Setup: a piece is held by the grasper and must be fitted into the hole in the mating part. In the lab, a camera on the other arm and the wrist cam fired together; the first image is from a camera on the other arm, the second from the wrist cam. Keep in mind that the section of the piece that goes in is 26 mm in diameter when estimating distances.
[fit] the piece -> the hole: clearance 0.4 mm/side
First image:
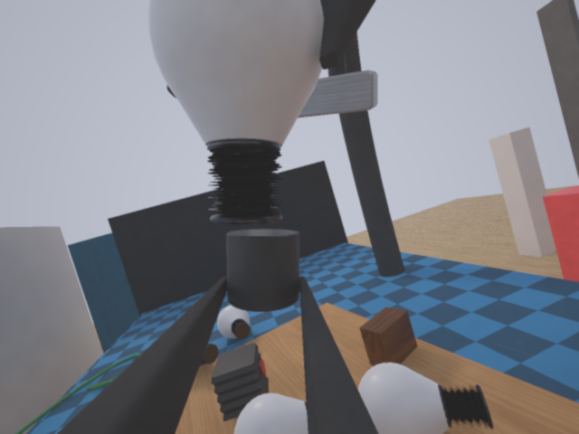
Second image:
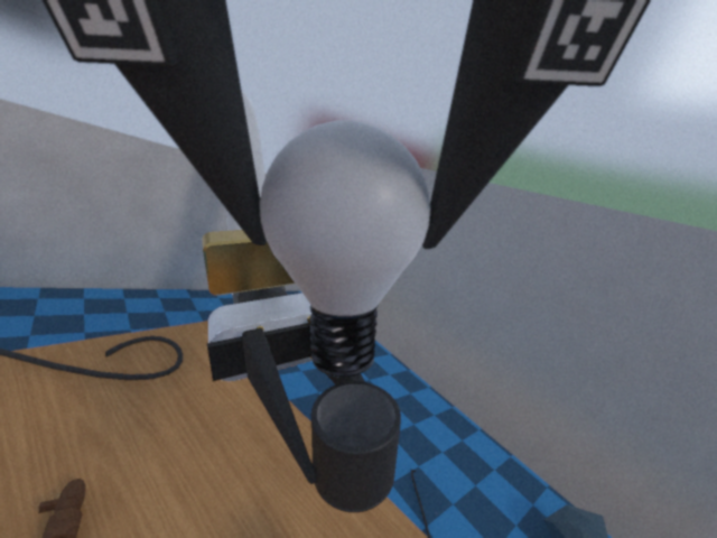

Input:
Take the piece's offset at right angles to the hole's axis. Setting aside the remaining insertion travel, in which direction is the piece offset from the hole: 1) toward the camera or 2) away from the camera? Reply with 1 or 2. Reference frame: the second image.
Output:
2
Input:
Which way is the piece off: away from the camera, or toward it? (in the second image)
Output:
away
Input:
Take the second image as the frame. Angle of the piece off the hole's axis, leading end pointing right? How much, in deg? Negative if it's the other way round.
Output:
0
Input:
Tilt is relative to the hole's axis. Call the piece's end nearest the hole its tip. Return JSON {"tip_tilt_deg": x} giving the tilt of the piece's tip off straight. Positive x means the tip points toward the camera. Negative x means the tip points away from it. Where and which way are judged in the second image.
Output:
{"tip_tilt_deg": 2}
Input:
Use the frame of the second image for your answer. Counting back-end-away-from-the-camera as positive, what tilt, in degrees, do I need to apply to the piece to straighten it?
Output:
-2 degrees
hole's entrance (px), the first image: (263, 232)
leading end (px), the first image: (246, 220)
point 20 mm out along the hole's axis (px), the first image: (263, 186)
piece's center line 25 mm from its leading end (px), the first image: (244, 148)
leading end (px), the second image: (343, 357)
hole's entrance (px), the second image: (356, 411)
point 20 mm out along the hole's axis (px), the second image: (358, 364)
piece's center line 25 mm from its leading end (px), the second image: (344, 301)
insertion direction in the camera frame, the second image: [-0.04, 0.93, 0.37]
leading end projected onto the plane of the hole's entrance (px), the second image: (342, 370)
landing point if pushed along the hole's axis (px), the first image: (246, 238)
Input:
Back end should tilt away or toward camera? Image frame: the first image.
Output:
away
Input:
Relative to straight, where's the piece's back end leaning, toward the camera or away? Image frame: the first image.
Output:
It's leaning toward the camera.
